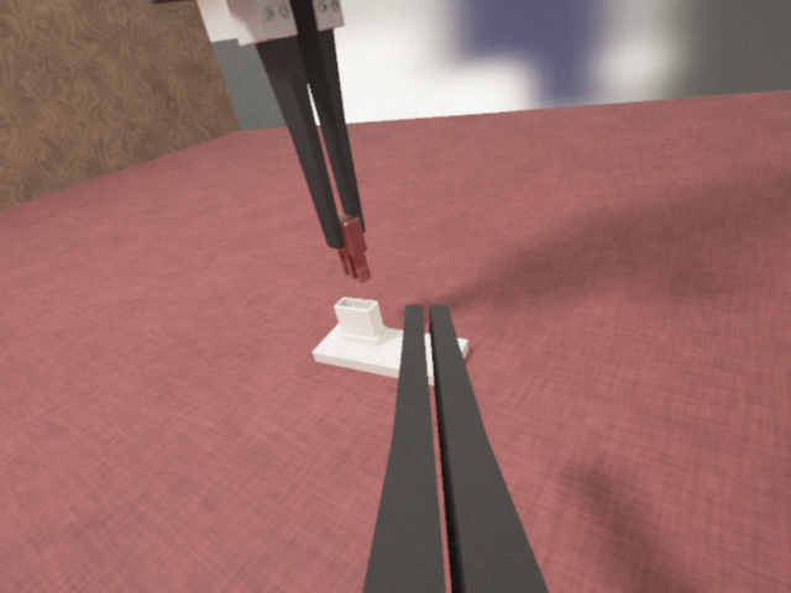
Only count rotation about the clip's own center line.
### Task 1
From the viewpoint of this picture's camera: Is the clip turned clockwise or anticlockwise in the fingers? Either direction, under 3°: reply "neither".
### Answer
Clockwise

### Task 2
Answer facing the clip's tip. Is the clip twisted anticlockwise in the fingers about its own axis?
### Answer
Yes

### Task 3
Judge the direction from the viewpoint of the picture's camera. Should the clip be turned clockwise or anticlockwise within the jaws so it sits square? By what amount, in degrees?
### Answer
14° anticlockwise
